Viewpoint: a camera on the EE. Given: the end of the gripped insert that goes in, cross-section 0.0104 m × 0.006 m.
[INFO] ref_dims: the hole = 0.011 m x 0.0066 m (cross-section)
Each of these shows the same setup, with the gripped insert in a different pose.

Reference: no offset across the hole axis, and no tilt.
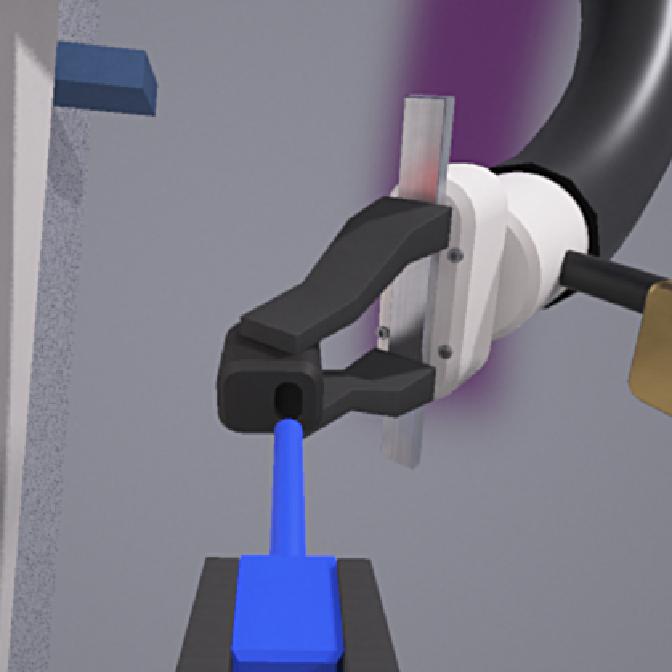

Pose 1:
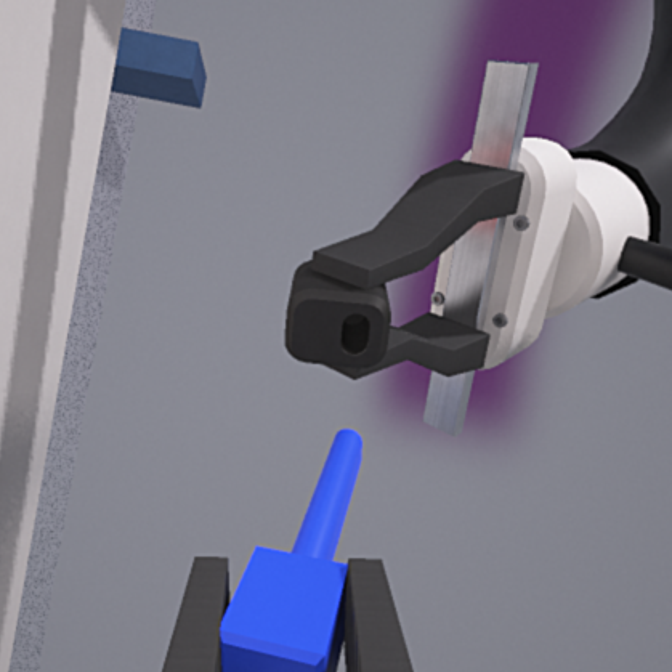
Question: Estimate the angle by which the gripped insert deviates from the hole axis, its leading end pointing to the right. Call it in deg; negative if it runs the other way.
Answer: +11

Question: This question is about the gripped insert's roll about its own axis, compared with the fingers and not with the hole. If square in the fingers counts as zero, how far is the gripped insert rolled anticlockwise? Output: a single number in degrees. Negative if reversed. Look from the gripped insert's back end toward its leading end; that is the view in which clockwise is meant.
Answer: 0
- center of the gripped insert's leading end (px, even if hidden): [348, 448]
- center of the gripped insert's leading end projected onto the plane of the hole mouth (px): [346, 386]

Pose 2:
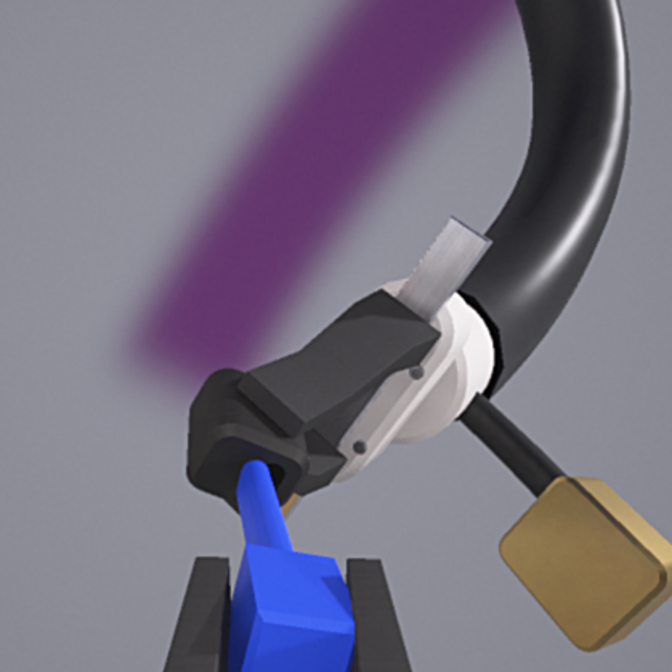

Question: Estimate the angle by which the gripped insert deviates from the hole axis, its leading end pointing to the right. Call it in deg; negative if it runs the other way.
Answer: -4

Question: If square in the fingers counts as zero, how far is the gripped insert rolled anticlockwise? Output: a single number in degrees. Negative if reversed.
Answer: -14
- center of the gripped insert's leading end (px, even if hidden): [252, 481]
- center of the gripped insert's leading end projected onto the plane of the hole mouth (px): [251, 475]

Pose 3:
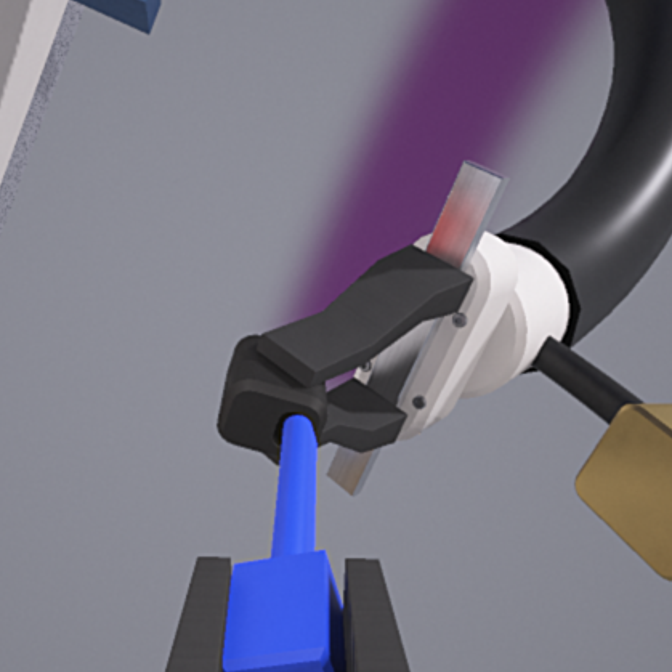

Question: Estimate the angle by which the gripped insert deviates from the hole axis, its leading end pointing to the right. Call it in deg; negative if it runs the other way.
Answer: +2

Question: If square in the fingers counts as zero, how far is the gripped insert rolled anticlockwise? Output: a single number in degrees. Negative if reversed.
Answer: +15
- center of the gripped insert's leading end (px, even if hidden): [300, 434]
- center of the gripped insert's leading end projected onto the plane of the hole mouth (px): [300, 393]

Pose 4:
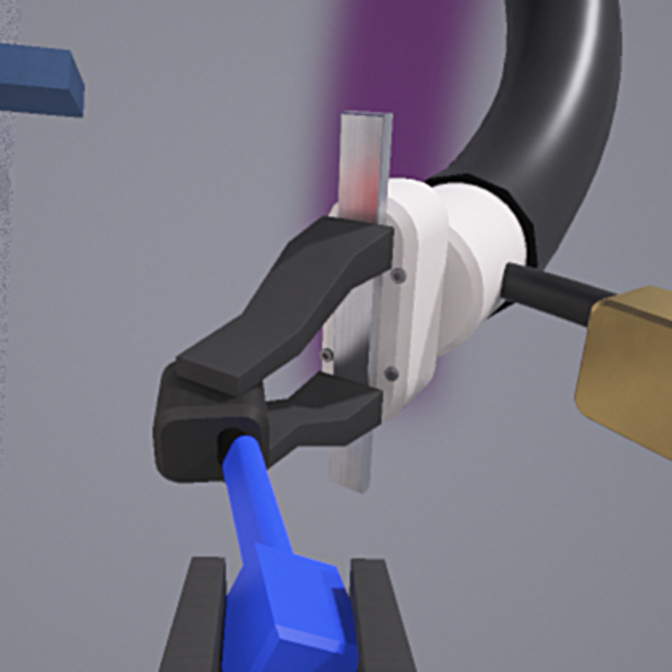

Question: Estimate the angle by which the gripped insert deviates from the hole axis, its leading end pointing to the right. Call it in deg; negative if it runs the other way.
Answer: -6

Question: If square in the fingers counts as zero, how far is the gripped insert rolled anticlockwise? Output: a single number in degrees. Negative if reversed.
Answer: -26
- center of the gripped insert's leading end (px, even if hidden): [240, 455]
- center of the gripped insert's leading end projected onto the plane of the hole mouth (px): [239, 448]

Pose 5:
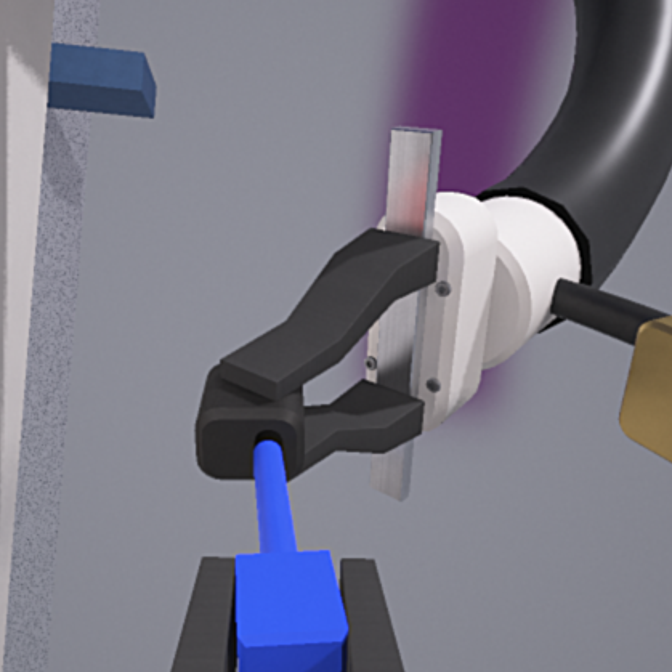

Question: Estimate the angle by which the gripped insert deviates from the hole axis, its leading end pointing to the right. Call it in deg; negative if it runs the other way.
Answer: -5

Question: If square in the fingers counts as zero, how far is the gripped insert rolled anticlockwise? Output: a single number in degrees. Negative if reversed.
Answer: 0
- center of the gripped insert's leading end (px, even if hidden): [267, 461]
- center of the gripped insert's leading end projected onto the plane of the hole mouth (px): [268, 440]

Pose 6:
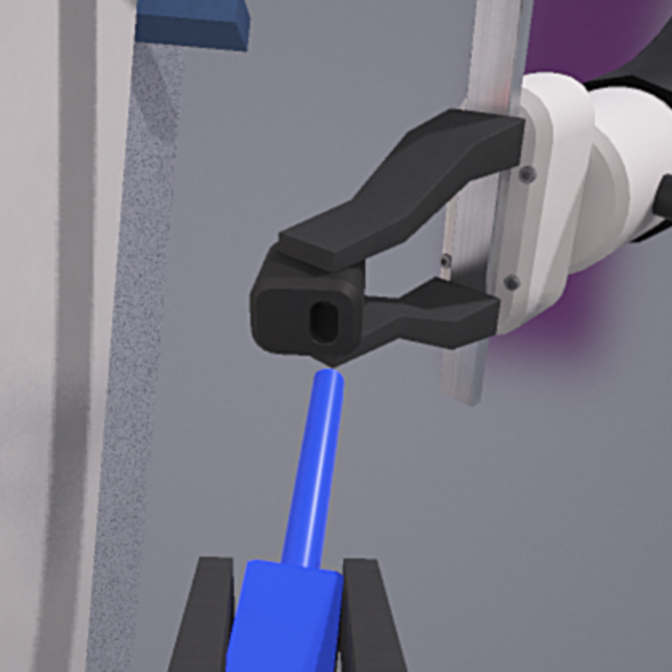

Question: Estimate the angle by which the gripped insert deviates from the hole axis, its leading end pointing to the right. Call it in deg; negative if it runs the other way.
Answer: 0

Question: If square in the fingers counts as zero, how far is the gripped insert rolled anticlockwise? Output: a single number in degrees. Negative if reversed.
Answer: +3
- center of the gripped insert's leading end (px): [329, 384]
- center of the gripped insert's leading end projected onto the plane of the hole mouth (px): [335, 338]

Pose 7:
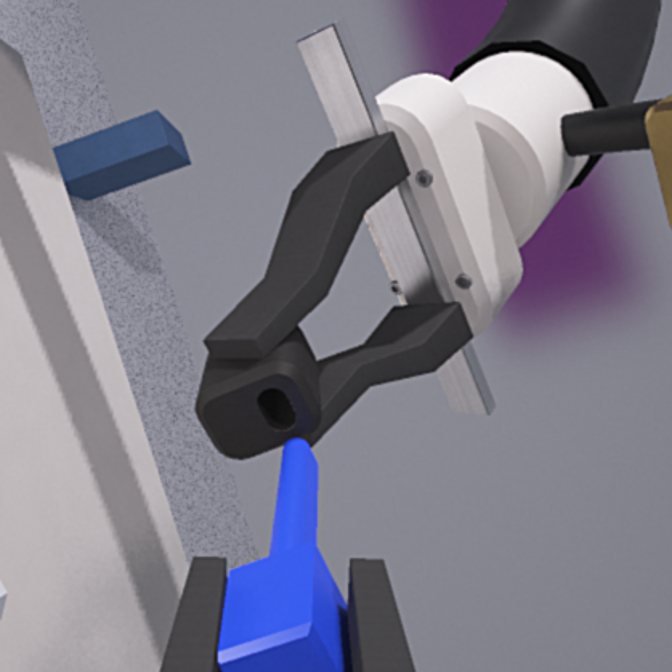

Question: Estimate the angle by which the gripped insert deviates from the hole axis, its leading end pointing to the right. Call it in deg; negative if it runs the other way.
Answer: +3

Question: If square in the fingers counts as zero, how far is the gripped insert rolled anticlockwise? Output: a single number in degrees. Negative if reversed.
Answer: +25
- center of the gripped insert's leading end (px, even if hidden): [300, 457]
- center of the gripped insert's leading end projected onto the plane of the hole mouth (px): [300, 453]
